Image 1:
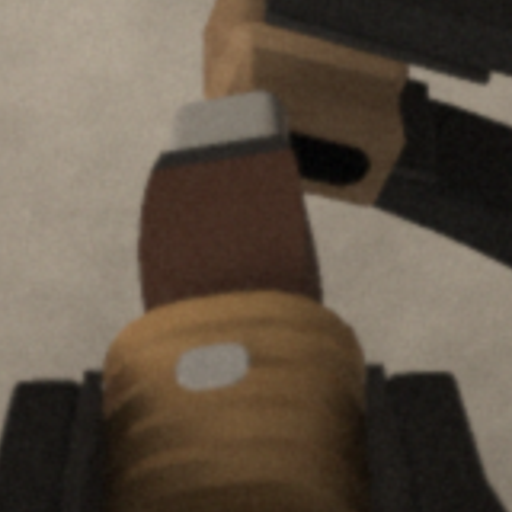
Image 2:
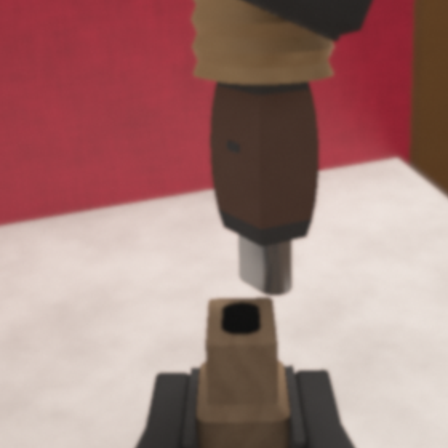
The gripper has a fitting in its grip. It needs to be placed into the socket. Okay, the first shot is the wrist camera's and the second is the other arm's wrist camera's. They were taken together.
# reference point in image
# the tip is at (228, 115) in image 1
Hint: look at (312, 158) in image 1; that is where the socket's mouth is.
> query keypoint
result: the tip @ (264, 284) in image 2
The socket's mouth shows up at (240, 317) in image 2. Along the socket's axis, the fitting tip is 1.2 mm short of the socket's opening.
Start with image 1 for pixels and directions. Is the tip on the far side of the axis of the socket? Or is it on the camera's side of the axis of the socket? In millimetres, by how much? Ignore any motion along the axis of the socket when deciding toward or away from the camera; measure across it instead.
7.2 mm to the camera's side
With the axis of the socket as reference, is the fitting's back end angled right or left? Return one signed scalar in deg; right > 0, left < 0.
0
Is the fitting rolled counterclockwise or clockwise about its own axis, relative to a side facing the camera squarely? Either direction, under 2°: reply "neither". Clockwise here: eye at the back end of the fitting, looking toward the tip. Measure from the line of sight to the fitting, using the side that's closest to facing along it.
Counterclockwise
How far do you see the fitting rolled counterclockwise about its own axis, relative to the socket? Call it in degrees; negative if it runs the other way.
30
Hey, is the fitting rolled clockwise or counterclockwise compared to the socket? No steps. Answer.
Counterclockwise
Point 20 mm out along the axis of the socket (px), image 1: (325, 309)
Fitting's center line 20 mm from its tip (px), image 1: (231, 266)
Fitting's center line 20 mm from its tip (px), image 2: (263, 155)
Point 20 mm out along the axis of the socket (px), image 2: (237, 181)
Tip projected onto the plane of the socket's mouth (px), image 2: (265, 291)
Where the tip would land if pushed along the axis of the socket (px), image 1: (228, 107)
